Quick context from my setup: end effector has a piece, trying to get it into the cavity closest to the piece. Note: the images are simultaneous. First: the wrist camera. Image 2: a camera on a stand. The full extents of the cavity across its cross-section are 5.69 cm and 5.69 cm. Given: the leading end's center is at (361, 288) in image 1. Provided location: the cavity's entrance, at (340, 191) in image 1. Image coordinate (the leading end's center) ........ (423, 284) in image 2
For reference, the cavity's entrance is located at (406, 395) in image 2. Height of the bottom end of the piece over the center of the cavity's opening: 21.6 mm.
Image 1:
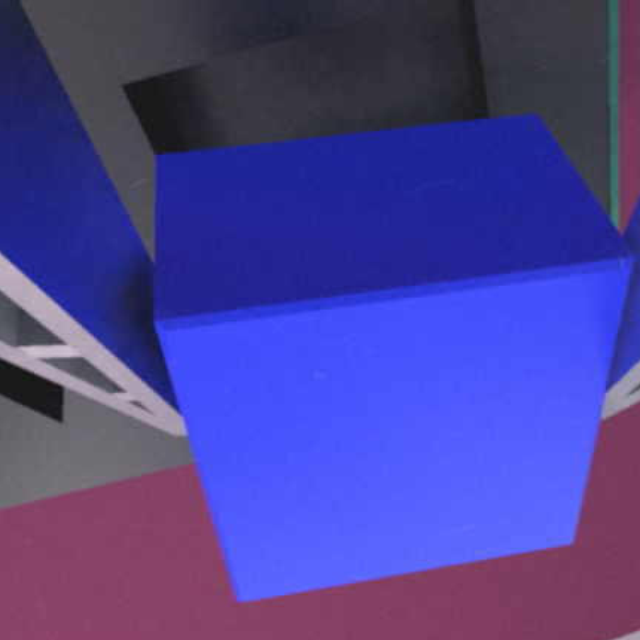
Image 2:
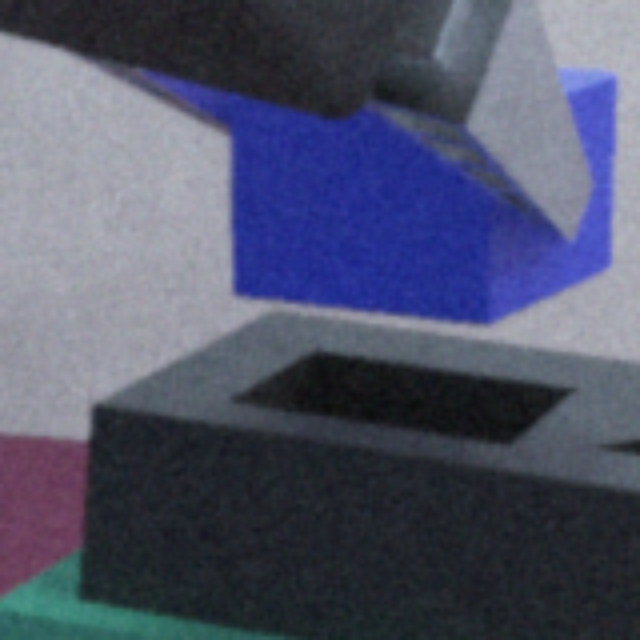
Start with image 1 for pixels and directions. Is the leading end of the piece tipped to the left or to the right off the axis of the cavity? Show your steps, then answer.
Leading end at (361, 288)
30 mm back along its center line: (394, 408)
If it were straight, that would be at (381, 419)
The difference has a component of 14.0 px to the right
At about 6.81 px/mm, that's 14.0 / 6.81 = 2.1 mm
Its rear end leans asin(2.1 / 30) = 4° that way, so its leading end points to the left
Answer: Left
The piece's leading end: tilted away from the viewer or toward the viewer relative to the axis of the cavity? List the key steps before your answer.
If it were straight, the piece would be seen about 40° from end-on
It's seen about 36° from end-on
Its rear end leans 40 - 36 = 4° toward the viewer, so its leading end points away from the viewer
Answer: Away
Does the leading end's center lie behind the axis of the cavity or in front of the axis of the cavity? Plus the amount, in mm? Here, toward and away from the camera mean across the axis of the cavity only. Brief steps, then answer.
Image 1: leading end at (361, 288), cavity at (340, 191)
Image 2: leading end at (423, 284), cavity at (406, 395)
Let g be the gap along the axis, d the offset away from image 1's camera, and s the offset to the right in image 1
s ≈ 0.9 mm
In image 1 it looks 16.2 mm out along the axis: 0.55 g + 0.84 d = 16.2
In image 2 it looks 22.2 mm out along the axis: 0.97 g + 0.21 d + 0.08 s = 22.2
Solving: g = 21.7 mm, d = 5.1 mm
Answer: 5.1 mm behind
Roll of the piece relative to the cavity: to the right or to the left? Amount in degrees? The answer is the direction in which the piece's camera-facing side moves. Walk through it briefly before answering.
Across its leading end, its midline runs from (200, 310) to (514, 268)
Matched to the cavity, that would run from (209, 334) to (513, 242)
So it's rolled about 11° to the right
Answer: 11 degrees right
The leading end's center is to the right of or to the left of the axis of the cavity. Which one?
Right
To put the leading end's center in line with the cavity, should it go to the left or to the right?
Left
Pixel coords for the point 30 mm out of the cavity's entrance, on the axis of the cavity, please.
(357, 298)
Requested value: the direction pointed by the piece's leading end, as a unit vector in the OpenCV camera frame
[-0.20, -0.71, 0.68]
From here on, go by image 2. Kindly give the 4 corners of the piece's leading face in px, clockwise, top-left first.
(237, 297), (367, 246), (604, 272), (486, 327)
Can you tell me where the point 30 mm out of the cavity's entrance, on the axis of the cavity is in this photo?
(421, 246)
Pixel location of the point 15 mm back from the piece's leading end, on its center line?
(424, 210)
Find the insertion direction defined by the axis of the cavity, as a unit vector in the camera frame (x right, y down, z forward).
[-0.07, 0.95, 0.32]
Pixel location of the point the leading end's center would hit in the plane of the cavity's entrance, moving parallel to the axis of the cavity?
(412, 390)
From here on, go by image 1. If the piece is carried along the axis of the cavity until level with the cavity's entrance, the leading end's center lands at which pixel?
(349, 214)
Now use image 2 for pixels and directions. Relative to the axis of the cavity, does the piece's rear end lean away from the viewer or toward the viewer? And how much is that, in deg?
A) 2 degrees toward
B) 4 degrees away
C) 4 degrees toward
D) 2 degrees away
A
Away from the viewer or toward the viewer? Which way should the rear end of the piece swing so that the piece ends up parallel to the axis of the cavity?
Away
